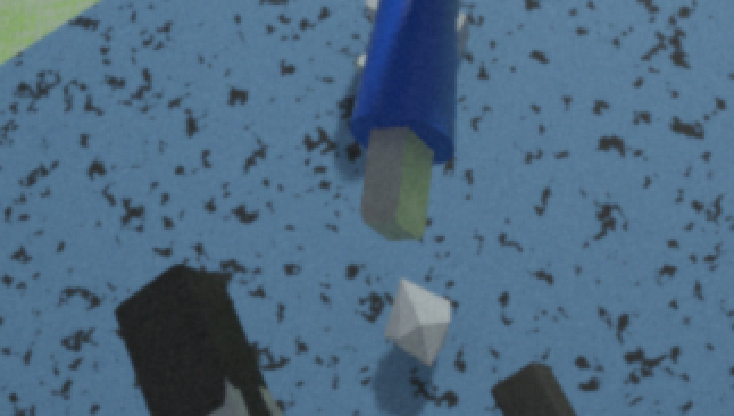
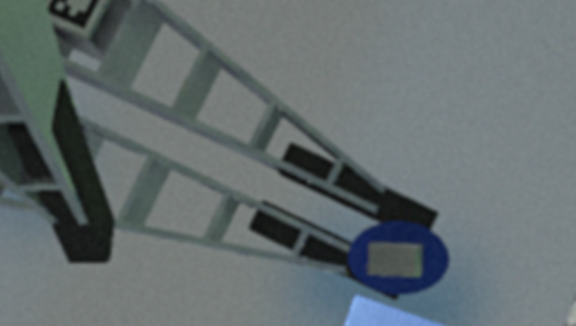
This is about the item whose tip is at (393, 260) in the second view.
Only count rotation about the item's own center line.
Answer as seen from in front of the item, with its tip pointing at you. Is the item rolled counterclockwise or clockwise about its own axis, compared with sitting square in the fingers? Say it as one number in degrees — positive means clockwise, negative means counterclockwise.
-22.9
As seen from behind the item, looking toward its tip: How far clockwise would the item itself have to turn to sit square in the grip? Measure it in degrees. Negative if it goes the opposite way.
-22.9
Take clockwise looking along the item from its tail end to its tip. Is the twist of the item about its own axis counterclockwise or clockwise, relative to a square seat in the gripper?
clockwise
